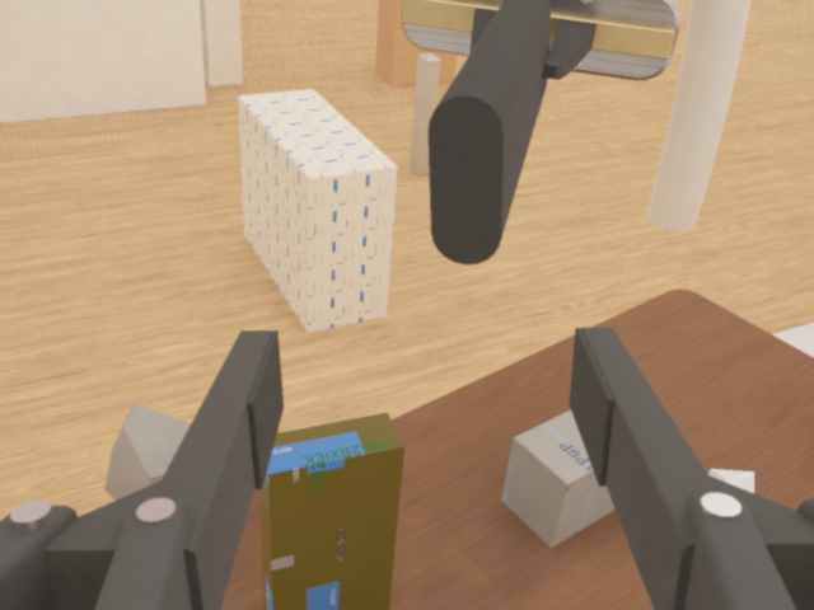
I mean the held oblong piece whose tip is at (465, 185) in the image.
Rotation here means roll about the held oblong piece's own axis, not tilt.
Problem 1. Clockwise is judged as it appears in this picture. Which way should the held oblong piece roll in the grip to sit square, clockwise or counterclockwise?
clockwise

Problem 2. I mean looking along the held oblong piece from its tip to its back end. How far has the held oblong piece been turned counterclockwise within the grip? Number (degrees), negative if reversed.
+7

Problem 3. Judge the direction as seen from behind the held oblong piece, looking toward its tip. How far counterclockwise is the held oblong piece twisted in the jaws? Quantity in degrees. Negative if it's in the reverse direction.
-7

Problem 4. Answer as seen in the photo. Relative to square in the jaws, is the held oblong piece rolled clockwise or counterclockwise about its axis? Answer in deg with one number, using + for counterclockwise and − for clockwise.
+7
